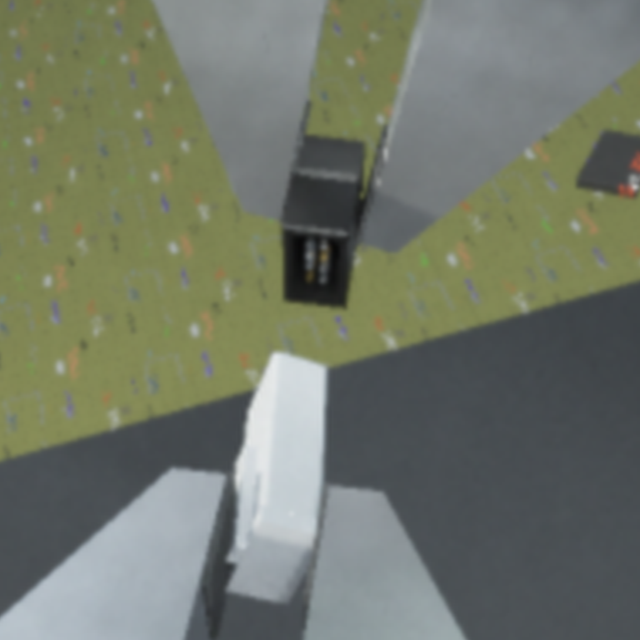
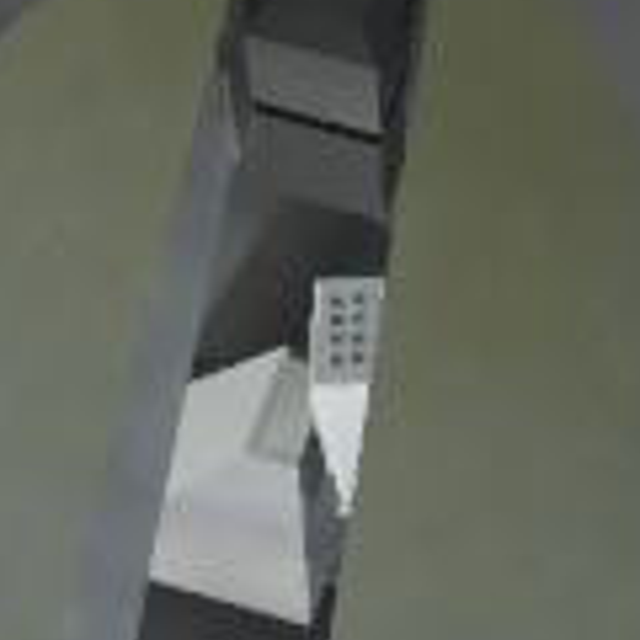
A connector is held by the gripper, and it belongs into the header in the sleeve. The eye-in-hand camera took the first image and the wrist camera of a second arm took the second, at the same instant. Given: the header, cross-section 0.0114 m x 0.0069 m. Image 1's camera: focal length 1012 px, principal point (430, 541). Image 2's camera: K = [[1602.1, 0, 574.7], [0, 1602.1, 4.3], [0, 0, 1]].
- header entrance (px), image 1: (315, 270)
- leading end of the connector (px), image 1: (286, 390)
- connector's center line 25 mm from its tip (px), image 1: (275, 545)
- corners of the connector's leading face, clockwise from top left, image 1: (275, 349), (327, 366), (297, 427), (248, 413)
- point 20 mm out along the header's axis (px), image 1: (295, 368)
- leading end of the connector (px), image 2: (348, 328)
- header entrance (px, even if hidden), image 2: (353, 128)
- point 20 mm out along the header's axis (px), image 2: (361, 239)
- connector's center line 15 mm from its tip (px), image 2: (363, 401)
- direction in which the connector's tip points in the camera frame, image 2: [0.01, -0.64, -0.77]
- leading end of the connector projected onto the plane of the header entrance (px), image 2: (335, 184)
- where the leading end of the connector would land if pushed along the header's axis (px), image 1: (316, 242)
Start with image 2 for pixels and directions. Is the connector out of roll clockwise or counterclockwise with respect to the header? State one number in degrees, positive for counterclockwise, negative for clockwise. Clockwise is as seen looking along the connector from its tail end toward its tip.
-19
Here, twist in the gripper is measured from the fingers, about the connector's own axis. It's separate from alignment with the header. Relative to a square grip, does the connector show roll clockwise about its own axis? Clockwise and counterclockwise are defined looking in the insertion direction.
yes
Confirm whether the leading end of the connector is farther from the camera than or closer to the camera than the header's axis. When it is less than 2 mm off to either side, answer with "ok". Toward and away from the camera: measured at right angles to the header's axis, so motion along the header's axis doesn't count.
closer
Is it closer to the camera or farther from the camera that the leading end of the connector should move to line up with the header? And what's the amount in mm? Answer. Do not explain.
farther, 5 mm
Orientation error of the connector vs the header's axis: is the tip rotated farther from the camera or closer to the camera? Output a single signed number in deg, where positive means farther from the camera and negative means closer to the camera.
6
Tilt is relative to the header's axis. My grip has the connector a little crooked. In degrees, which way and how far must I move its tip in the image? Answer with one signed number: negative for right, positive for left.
-3°
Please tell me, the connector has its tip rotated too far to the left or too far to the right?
Too far to the left.
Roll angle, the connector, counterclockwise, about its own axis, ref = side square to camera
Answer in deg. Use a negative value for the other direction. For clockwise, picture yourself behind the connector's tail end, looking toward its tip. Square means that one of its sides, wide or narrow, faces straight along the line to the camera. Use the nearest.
11
